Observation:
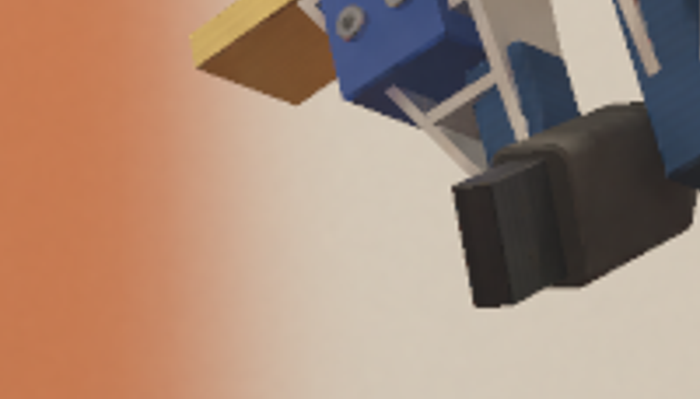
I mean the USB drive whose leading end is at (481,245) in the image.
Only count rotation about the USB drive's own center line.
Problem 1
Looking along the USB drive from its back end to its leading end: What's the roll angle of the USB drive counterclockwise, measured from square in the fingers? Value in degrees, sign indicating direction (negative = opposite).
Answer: +22.9

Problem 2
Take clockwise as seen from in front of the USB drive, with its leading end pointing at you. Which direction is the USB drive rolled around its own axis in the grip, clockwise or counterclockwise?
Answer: clockwise
